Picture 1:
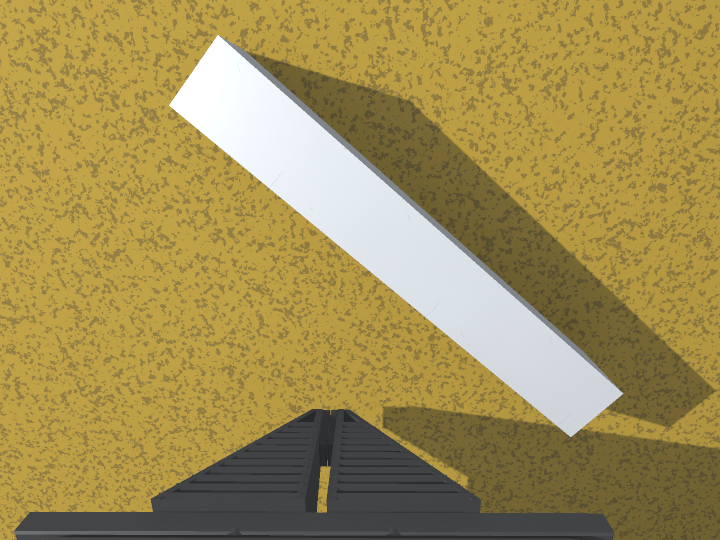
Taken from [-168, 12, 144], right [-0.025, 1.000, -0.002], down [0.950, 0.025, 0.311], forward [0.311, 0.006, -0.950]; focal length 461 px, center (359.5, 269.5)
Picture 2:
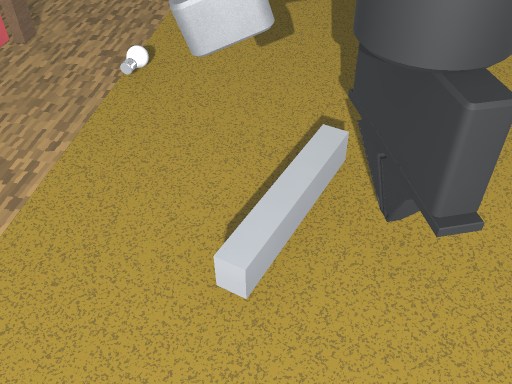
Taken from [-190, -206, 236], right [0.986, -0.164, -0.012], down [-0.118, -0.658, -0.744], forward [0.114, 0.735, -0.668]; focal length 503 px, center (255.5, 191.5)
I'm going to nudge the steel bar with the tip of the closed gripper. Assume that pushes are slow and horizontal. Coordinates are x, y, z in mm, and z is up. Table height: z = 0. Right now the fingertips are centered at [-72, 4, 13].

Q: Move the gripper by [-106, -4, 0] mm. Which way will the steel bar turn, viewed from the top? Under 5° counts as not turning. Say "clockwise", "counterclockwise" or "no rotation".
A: clockwise

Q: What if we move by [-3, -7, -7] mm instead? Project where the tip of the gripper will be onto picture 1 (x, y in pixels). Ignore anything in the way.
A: [310, 400]
